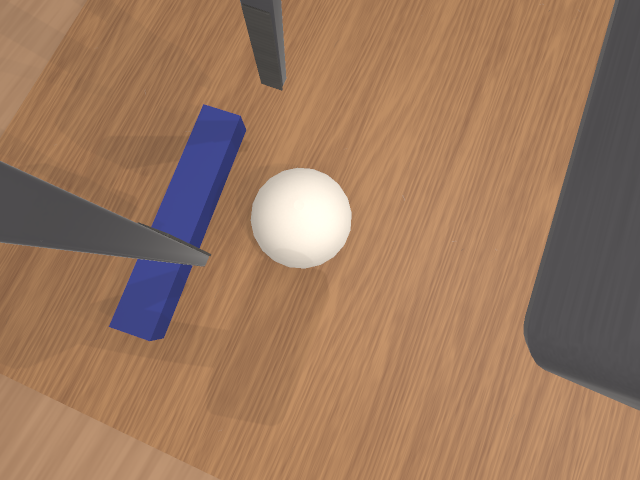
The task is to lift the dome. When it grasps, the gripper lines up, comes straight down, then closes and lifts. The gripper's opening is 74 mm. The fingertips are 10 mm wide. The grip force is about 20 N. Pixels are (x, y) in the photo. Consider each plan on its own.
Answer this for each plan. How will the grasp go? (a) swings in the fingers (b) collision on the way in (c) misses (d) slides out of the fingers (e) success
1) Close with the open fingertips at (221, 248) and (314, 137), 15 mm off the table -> d
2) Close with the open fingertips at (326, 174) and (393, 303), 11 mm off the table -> b
